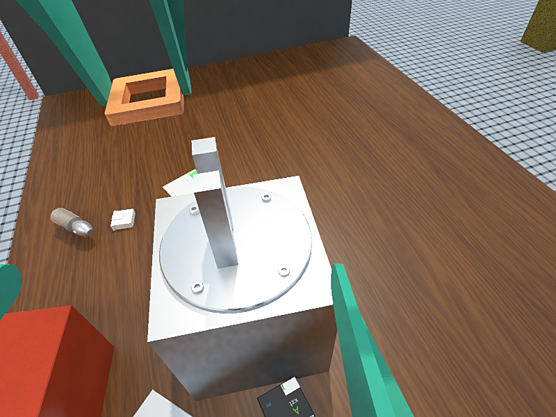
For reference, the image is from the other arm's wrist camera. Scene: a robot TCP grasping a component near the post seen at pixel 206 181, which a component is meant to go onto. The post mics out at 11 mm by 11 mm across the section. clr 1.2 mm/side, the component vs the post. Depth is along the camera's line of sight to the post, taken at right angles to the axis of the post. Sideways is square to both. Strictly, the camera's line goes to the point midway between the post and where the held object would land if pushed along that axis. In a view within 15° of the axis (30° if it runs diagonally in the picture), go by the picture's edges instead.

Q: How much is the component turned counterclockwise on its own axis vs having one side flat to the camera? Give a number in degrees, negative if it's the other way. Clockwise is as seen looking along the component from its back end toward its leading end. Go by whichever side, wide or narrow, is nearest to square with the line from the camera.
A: -14
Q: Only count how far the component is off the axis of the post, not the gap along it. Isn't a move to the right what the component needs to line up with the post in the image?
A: Yes
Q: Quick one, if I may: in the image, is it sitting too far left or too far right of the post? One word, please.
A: left
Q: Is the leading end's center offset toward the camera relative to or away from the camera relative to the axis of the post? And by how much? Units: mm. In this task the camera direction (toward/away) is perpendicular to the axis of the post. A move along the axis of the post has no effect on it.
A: Toward, 0.9 mm
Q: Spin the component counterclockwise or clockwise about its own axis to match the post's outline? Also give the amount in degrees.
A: 0 degrees
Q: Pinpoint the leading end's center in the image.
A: (149, 101)
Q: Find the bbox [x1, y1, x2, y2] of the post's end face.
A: [193, 170, 220, 192]
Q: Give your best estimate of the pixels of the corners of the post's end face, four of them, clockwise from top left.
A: (193, 174), (218, 170), (220, 188), (193, 192)
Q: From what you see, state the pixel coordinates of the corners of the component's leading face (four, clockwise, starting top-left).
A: (118, 90), (183, 79), (184, 114), (110, 127)
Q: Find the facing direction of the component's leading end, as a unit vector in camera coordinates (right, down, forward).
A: [0.08, 0.66, 0.74]
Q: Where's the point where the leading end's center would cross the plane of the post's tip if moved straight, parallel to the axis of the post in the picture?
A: (180, 189)
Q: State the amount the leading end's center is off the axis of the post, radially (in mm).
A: 11.1 mm
